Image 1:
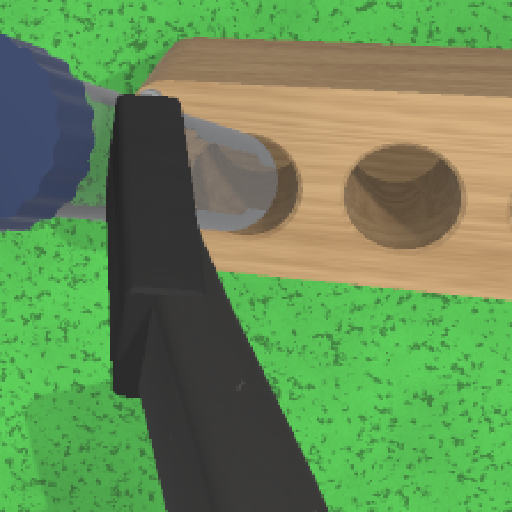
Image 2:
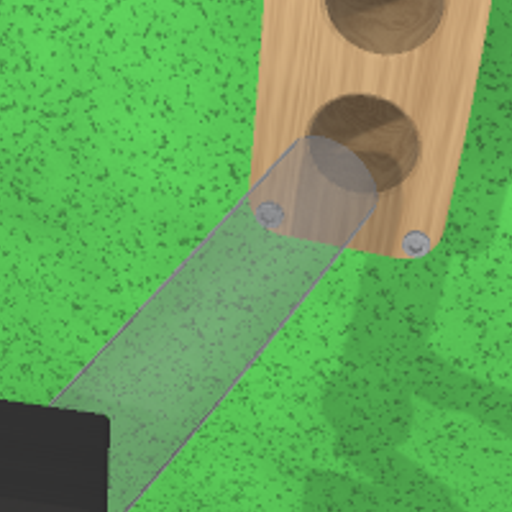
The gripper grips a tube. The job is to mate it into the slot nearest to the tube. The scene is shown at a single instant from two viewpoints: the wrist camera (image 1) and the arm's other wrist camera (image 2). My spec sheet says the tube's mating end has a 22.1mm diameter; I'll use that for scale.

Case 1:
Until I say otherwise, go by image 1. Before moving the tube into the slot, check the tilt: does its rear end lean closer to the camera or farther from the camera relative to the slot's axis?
Closer
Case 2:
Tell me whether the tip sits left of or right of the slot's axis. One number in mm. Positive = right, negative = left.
-3.4
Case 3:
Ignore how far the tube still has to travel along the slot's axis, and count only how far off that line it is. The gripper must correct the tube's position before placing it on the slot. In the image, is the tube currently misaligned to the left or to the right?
To the left
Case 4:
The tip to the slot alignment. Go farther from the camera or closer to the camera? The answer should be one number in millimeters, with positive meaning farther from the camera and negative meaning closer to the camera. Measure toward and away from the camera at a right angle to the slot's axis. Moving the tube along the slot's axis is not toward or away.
+4.1
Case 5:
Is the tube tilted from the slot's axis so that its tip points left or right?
Right
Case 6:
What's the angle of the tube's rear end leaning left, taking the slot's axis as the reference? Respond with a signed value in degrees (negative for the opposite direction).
+18
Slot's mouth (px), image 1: [243, 187]
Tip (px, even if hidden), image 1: [228, 180]
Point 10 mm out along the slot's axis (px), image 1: [238, 201]
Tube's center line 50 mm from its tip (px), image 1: [139, 162]
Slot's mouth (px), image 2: [362, 147]
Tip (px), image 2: [333, 176]
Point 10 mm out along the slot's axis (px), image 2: [357, 171]
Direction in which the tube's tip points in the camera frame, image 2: [0.64, -0.63, 0.44]
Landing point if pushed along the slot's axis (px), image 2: [339, 152]
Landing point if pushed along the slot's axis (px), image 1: [233, 166]
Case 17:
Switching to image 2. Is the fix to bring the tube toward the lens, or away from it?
Toward the lens, 2.7 mm.
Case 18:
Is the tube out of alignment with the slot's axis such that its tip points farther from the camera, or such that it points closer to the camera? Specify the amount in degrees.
Closer, 16°
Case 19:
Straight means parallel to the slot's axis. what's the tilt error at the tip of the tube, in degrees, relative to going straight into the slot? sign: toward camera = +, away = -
+16°
